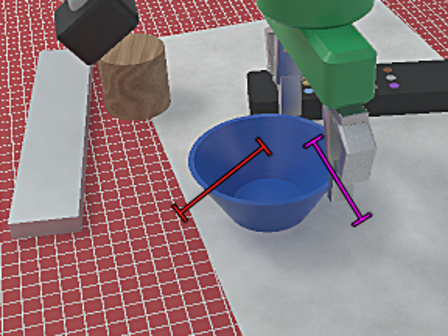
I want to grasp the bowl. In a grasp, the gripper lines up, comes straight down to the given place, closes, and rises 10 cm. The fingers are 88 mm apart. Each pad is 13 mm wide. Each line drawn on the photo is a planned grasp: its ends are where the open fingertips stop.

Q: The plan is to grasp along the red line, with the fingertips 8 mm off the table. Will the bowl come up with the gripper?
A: No
